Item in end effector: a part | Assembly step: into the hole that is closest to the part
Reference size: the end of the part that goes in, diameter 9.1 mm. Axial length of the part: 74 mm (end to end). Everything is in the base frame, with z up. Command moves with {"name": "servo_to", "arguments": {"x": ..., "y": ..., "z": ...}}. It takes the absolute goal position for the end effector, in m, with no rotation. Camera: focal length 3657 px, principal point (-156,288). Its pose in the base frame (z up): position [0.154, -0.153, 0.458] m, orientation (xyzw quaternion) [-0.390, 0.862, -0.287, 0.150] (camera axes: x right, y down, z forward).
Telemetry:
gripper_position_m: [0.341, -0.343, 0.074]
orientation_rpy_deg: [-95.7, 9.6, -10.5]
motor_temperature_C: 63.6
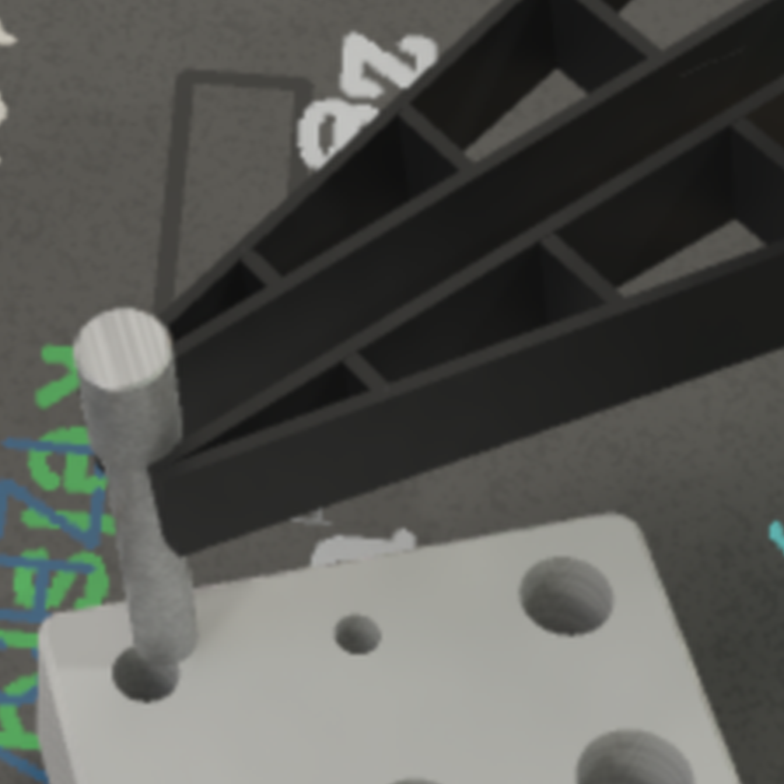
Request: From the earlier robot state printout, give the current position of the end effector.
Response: [0.341, -0.343, 0.074]

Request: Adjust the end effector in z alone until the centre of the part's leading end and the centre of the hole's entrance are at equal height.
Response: {"name": "servo_to", "arguments": {"x": 0.341, "y": -0.343, "z": 0.073}}
